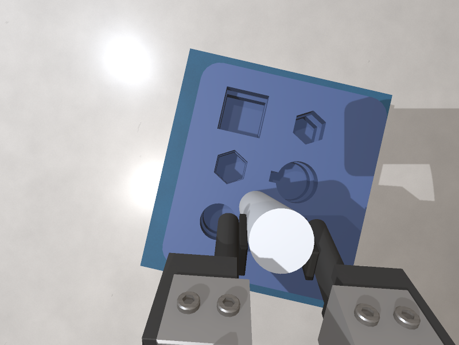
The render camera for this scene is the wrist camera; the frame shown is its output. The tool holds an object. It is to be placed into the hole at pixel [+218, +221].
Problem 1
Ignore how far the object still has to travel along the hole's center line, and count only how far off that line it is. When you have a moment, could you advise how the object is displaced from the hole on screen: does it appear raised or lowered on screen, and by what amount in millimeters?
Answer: Raised, 7.7 mm
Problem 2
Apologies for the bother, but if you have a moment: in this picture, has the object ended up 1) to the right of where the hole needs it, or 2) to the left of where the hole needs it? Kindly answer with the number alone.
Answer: 1
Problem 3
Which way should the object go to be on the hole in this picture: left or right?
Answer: left
